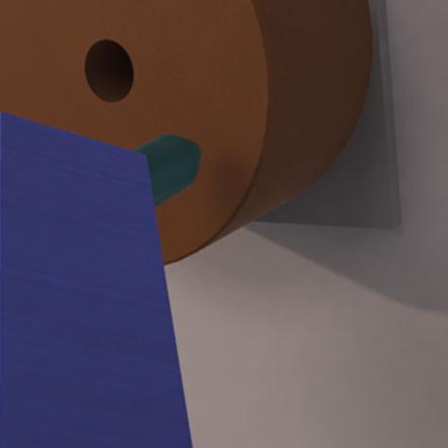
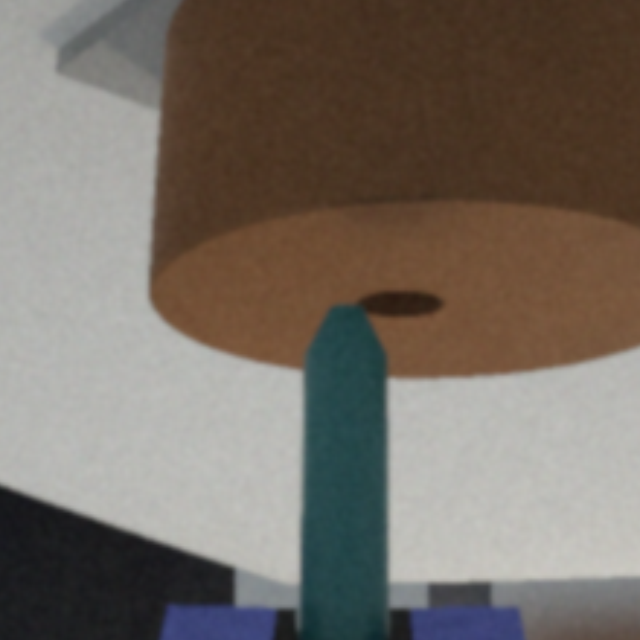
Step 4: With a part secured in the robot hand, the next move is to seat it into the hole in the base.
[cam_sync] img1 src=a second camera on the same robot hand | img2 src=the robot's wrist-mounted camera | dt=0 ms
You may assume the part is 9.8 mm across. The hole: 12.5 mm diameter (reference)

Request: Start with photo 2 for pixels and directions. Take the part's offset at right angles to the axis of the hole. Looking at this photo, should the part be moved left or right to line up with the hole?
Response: It should be moved right.
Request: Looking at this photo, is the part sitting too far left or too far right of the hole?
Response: It's sitting too far left.
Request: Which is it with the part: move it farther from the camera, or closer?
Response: Move it farther from the camera, 26.6 mm.
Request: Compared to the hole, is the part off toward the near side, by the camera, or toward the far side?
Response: Toward the near side, 26.6 mm.
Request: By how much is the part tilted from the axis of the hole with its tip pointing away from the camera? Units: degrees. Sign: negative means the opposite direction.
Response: 5
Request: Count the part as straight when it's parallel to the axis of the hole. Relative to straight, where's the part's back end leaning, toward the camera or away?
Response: It's leaning toward the camera.
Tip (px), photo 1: (190, 151)
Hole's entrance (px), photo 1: (108, 71)
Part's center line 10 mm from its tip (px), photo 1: (159, 169)
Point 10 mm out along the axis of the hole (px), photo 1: (75, 80)
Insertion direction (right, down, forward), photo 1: [0.68, -0.29, 0.67]
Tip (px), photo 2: (346, 310)
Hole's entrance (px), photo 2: (400, 304)
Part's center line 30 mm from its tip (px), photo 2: (344, 566)
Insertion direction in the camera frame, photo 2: [0.00, -0.96, 0.26]
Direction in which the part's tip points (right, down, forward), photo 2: [0.01, -0.94, 0.34]
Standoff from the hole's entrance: 9.4 mm
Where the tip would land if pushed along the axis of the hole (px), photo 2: (346, 235)
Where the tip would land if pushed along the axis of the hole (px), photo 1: (219, 139)
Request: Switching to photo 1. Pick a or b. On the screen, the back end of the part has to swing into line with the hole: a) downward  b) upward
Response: b
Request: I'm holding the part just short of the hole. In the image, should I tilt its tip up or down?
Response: Down
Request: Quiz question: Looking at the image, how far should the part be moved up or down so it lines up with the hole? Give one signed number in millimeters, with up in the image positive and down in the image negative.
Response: +18.8 mm
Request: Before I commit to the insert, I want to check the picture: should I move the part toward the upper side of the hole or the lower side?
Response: Move it toward the upper side in the picture.
